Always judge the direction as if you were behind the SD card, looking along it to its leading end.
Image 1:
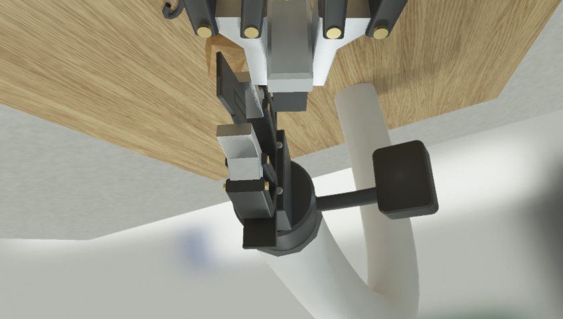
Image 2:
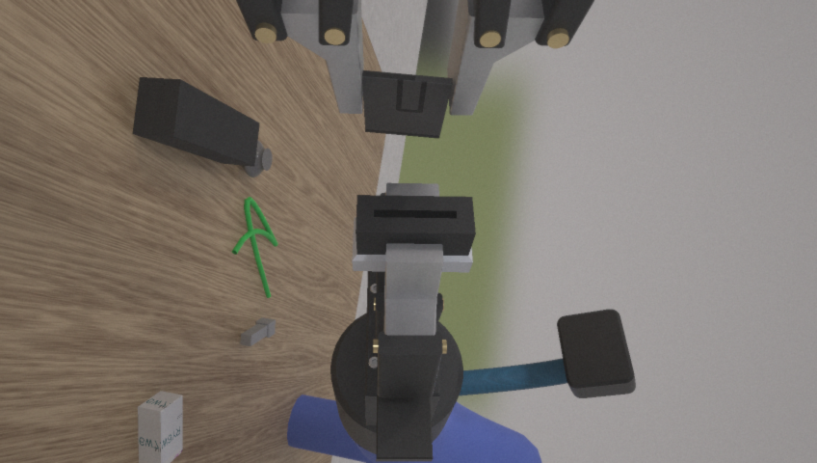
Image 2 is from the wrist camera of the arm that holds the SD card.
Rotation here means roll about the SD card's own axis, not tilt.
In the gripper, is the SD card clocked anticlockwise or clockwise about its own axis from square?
Clockwise
